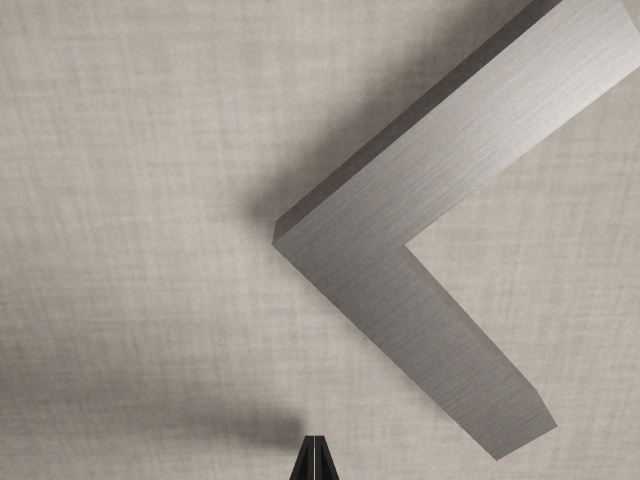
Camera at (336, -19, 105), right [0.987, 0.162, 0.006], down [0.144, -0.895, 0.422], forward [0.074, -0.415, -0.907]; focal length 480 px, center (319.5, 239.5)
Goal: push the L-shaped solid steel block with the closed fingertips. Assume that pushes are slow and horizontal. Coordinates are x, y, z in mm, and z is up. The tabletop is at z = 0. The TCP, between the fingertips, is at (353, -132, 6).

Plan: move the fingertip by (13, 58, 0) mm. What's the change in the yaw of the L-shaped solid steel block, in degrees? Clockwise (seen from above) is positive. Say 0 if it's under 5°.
0

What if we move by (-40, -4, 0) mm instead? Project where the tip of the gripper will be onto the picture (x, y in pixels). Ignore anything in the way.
(175, 448)
